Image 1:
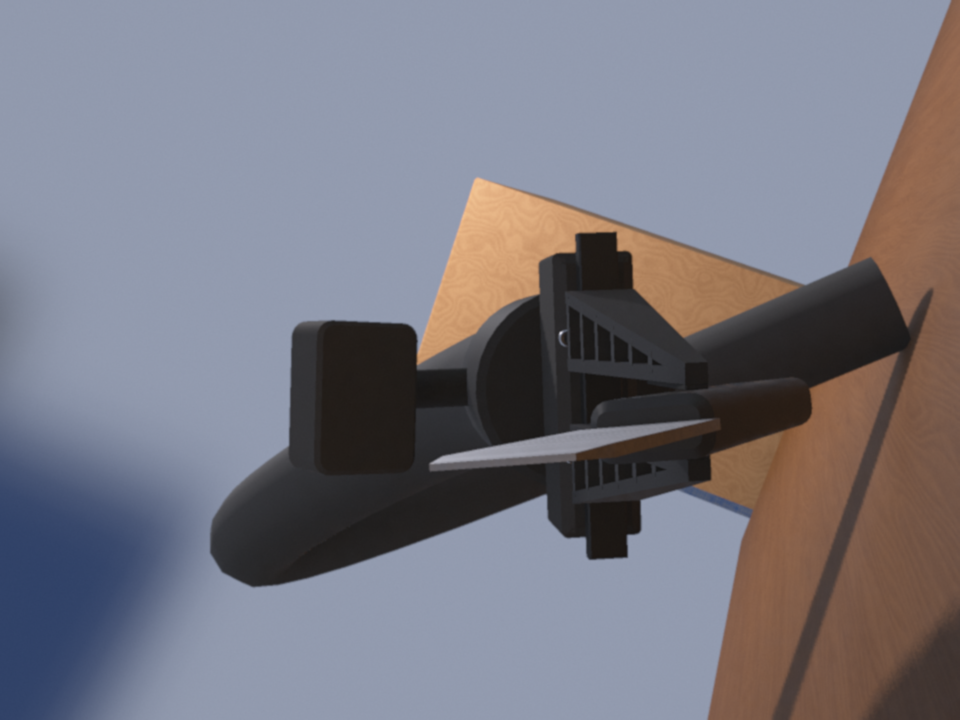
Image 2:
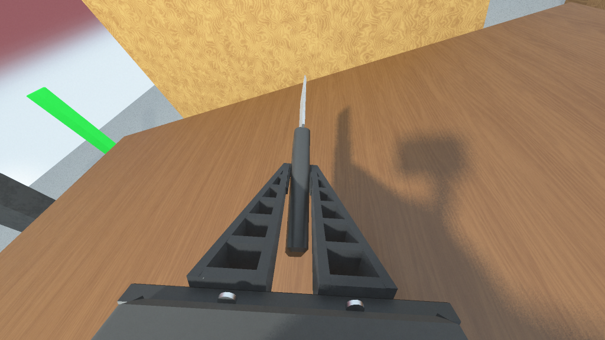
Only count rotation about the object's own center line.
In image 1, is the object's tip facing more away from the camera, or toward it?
Toward

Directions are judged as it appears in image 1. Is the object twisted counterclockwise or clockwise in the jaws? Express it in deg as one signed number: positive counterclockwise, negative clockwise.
5

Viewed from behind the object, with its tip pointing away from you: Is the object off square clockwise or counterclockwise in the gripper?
Clockwise
